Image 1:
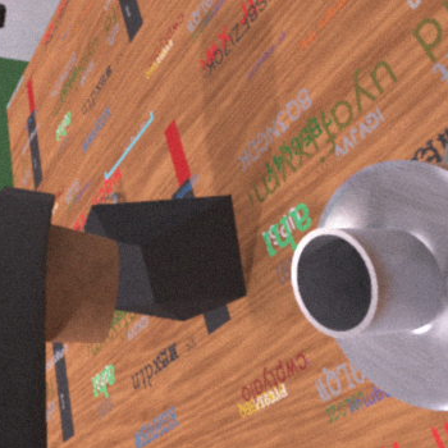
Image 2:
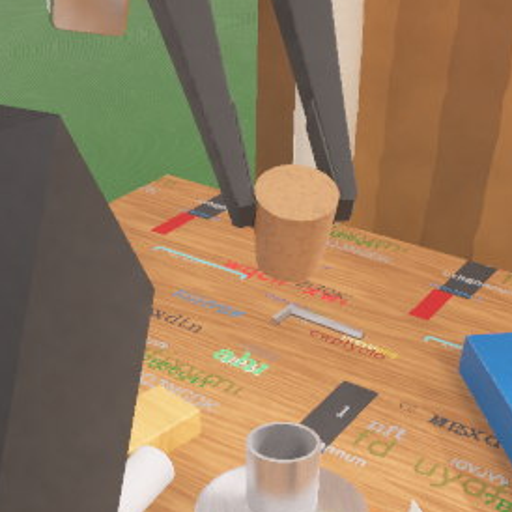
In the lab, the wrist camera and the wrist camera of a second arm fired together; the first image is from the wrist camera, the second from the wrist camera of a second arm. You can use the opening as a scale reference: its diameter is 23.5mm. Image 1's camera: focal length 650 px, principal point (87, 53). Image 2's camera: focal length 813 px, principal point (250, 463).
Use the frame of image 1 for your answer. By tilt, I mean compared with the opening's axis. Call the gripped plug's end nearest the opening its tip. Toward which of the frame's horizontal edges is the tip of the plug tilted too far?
Toward the bottom edge
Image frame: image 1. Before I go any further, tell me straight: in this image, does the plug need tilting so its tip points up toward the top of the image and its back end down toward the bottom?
Yes
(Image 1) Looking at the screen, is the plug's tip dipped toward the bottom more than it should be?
Yes
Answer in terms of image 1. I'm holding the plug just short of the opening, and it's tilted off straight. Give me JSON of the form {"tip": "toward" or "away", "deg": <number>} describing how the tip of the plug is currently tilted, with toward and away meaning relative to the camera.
{"tip": "toward", "deg": 21}
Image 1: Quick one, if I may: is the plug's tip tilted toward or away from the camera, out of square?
Toward
